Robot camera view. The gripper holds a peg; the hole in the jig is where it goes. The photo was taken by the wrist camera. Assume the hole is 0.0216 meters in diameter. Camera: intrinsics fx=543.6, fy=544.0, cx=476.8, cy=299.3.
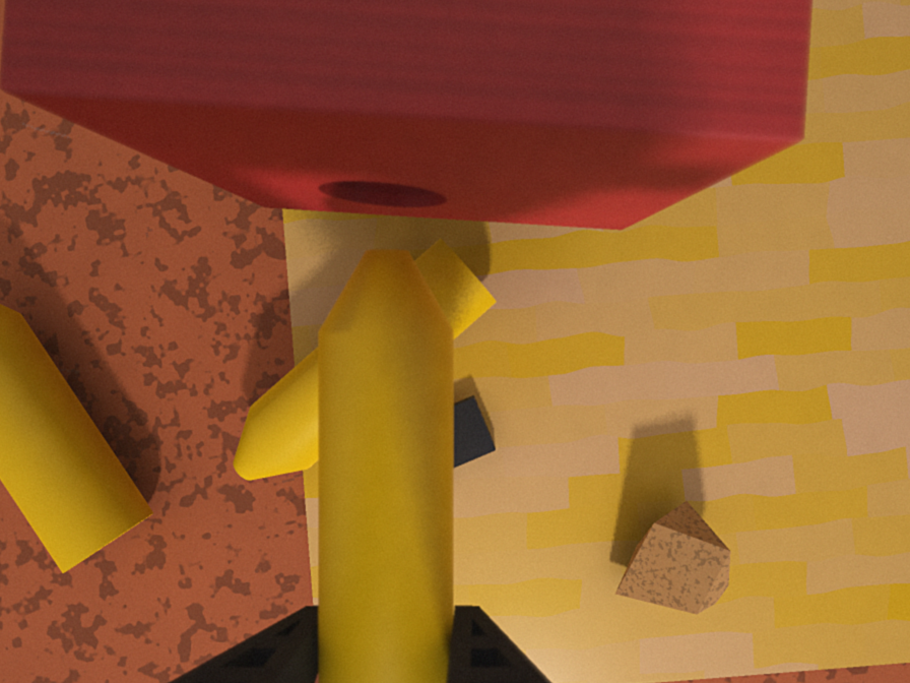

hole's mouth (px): (384, 195)
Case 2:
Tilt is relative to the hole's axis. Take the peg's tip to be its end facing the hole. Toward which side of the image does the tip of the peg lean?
Left
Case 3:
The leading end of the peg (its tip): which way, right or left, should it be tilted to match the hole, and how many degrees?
Right, 4°
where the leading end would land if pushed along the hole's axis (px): (391, 190)
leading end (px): (387, 251)
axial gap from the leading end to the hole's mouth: 10 mm
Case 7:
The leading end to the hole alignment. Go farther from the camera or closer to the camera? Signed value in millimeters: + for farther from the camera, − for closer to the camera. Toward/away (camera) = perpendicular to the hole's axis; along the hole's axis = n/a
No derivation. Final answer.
5
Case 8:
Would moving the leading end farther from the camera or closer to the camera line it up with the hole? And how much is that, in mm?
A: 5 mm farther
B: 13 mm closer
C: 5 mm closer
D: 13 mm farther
A
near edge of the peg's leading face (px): (387, 249)
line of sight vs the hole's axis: 80°
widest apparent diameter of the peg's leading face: 43 px
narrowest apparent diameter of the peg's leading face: 4 px
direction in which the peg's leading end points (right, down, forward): [0.00, -1.00, 0.00]
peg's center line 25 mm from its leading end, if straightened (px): (377, 406)
